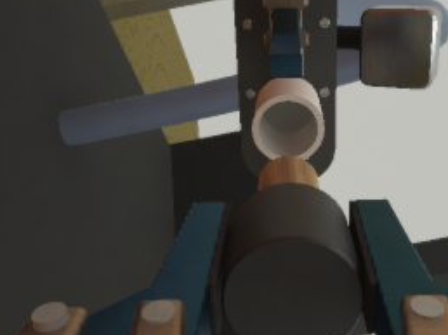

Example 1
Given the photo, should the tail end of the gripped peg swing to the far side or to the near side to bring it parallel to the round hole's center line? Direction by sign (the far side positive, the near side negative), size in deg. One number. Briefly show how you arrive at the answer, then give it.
If it were straight, the gripped peg would be seen about 25° from end-on
It's seen about 24° from end-on
Its tail end leans 25 - 24 = 1° to the near side, so its leading end points to the far side
Answer: 1

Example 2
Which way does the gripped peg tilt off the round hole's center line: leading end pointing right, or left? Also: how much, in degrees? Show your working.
Leading end at [288, 183]
30 mm back along its center line: [290, 243]
If it were straight, that would be at [289, 246]
The difference has a component of 1.6 px right
At about 4.95 px/mm, that's 1.6 / 4.95 = 0.3 mm
Its tail end leans asin(0.3 / 30) = 1° that way, so its leading end points left
Answer: Left, 1°

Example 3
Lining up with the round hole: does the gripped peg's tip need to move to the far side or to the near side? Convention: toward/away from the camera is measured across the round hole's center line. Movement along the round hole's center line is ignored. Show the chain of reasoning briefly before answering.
Leading end at [288, 183], round hole at [288, 129]
Gap along the axis ≈ 29.2 mm
Pushed straight in, it lands at [287, 143]
Its miss has a component of 13.8 px to the far side
Scale that way ≈ 3.09 px/mm
Offset = 13.8 / 3.09 = 4.5 mm
Answer: Near side
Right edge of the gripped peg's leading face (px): [318, 183]
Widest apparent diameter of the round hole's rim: 60 px
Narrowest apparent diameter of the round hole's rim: 56 px
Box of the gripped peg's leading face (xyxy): [258, 155, 318, 210]
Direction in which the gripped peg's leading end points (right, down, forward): [-0.01, -0.33, 0.94]
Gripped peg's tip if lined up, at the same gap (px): [288, 167]
